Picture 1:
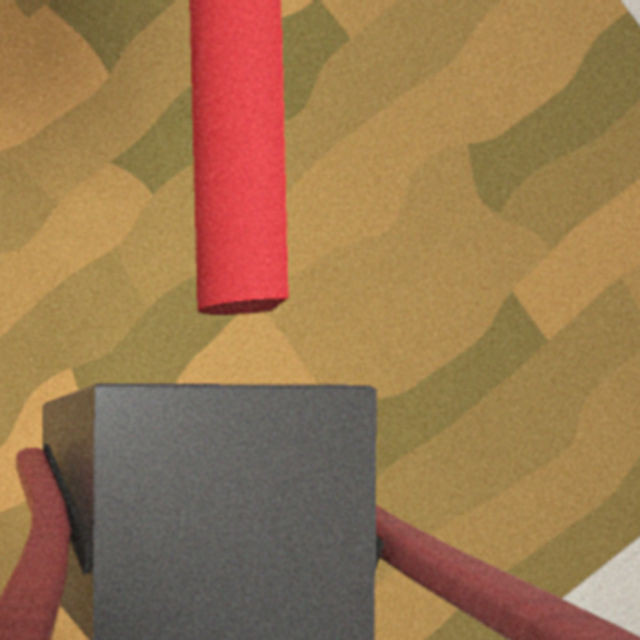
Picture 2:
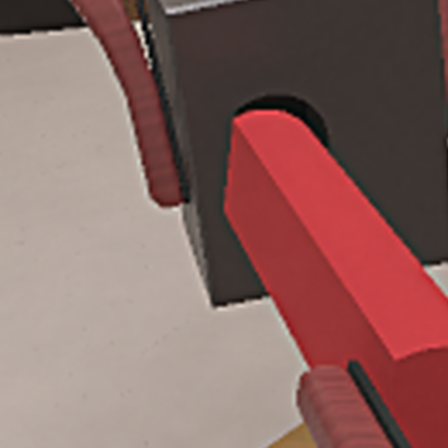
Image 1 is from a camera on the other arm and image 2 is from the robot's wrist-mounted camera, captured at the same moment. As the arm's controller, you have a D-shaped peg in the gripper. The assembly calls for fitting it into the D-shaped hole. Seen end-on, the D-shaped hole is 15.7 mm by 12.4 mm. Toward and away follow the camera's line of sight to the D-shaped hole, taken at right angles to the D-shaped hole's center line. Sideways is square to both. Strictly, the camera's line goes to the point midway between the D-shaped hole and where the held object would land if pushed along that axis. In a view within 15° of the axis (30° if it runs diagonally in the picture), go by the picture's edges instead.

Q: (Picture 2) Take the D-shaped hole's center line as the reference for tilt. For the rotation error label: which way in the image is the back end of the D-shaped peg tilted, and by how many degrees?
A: Right, 2°

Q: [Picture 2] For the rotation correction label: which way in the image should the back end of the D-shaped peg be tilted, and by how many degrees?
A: Left, 2°

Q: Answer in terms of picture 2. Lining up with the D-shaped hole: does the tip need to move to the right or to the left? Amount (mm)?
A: right, 3 mm

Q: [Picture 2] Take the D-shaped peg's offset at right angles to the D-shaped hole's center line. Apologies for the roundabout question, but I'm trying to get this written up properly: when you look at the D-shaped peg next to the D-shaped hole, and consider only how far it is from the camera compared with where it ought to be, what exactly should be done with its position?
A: Move it farther from the camera

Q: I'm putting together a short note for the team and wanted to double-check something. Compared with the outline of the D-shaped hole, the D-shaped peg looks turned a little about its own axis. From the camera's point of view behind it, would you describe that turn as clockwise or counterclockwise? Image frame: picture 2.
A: Clockwise

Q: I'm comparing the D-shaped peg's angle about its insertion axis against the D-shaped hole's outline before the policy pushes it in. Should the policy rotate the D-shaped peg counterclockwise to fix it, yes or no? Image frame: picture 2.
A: Yes.
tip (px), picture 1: [249, 307]
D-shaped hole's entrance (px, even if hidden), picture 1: [218, 395]
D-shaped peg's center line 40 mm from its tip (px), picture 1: [242, 54]
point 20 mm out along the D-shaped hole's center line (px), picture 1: [219, 271]
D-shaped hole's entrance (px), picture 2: [273, 147]
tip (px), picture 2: [261, 166]
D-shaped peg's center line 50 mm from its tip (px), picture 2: [362, 317]
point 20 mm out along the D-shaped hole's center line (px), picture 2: [300, 195]
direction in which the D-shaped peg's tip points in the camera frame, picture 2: [-0.02, -0.42, 0.91]
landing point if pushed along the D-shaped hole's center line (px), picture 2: [245, 135]
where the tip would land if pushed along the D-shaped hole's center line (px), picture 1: [248, 394]

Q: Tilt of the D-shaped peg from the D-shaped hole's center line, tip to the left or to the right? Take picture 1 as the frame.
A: right

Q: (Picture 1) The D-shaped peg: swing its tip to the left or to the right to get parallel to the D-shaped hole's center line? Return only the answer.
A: left
